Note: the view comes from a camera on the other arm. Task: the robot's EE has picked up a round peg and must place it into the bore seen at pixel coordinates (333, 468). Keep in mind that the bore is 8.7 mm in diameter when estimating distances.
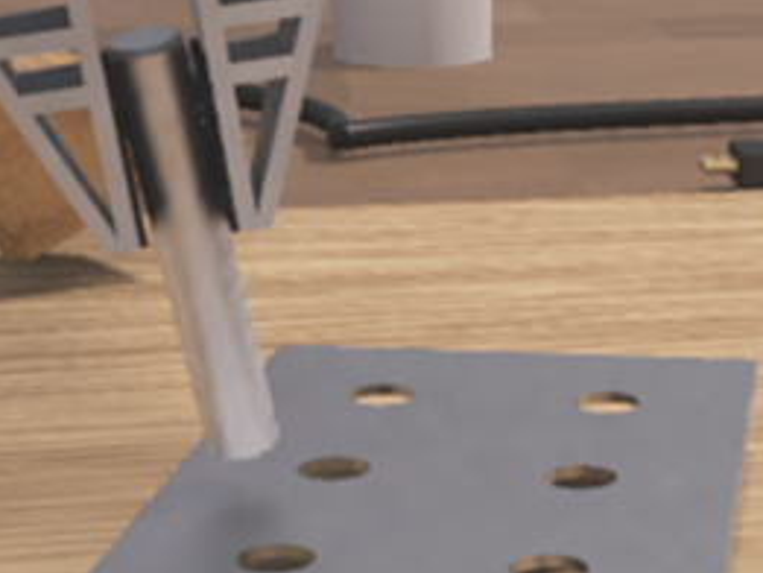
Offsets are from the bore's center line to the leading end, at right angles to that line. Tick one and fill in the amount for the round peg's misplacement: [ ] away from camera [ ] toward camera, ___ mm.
Toward camera, 2.8 mm
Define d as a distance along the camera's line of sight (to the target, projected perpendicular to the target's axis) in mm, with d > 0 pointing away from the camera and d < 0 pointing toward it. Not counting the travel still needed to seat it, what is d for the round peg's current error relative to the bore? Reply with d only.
-2.8
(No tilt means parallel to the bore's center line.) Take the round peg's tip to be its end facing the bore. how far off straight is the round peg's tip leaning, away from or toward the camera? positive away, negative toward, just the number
+9°
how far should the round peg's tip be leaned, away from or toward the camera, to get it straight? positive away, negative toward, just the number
-9°
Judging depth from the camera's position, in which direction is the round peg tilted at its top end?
Toward the camera's position
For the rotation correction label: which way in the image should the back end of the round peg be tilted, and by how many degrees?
Right, 9°
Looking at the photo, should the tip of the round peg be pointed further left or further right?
It should be pointed further left.
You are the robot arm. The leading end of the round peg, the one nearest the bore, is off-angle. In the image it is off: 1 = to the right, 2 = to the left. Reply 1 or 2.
1
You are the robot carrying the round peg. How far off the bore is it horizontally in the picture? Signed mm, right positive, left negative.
-10.2 mm
